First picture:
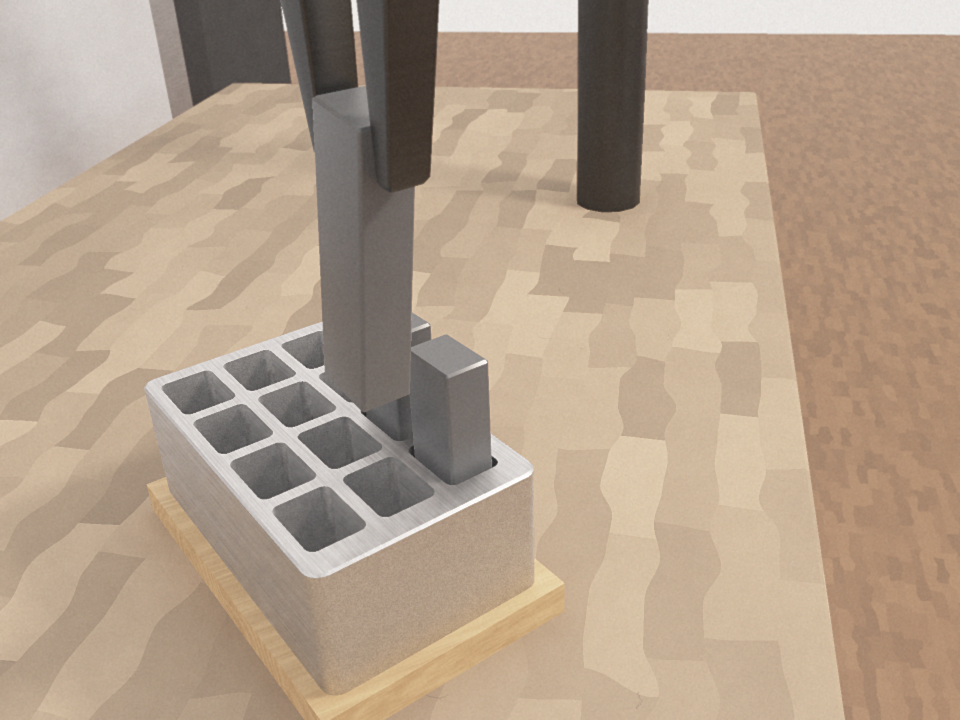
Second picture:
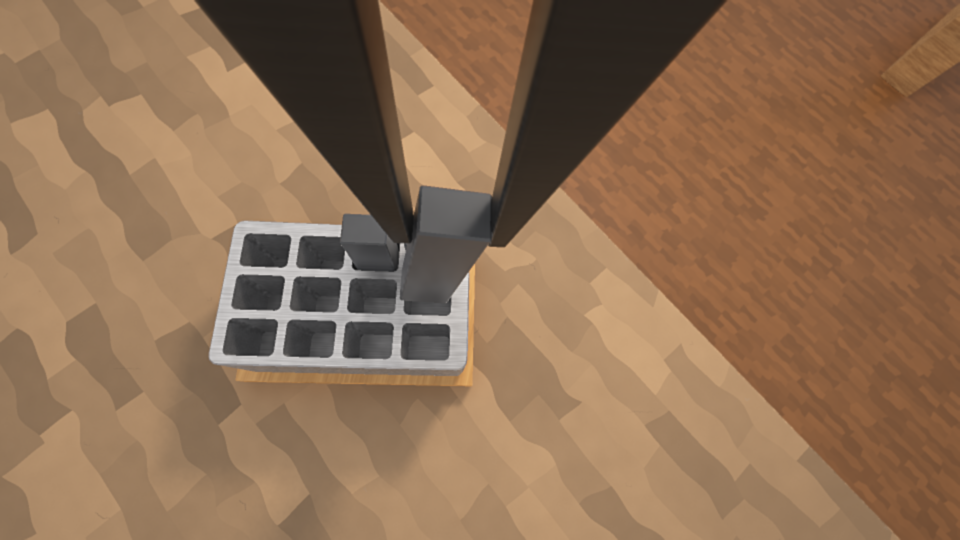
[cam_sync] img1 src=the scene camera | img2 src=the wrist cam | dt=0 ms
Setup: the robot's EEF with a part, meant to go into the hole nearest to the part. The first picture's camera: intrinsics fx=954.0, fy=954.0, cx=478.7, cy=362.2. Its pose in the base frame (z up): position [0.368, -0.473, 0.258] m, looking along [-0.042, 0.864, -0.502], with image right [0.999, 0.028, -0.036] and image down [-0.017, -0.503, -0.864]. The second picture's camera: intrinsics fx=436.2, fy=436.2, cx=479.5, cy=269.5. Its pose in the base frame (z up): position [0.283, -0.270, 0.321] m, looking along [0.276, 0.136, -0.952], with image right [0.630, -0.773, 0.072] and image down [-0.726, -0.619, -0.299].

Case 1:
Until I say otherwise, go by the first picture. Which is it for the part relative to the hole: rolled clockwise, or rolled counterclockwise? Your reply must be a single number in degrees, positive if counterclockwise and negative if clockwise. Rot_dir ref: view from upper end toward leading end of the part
0
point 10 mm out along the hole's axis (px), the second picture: (427, 293)
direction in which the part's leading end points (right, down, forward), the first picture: [-0.06, 0.79, 0.61]
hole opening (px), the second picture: (428, 297)
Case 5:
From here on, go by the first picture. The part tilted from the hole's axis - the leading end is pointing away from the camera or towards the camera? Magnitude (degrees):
away, 8 degrees
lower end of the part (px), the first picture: (366, 384)
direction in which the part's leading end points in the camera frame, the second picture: [-0.23, 0.29, 0.93]
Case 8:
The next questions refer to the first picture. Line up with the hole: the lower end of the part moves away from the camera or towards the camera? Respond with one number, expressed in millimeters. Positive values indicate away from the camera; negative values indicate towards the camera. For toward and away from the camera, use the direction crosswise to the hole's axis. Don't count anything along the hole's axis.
1.9
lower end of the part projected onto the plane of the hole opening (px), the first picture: (378, 490)
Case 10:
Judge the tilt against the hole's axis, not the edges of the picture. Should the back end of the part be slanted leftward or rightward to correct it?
It should be slanted leftward.
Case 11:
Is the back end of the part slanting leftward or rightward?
It slants rightward.
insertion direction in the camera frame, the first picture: [0.04, 0.86, 0.50]
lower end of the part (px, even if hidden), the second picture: (424, 285)
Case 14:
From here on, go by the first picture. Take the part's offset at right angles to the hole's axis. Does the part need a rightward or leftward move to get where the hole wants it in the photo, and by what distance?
Rightward, 3.3 mm
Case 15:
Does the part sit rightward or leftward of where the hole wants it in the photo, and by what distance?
Leftward, 3.3 mm
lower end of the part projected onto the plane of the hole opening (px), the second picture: (427, 304)
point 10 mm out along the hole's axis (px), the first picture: (385, 461)
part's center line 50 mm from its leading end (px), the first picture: (365, 243)
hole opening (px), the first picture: (388, 485)
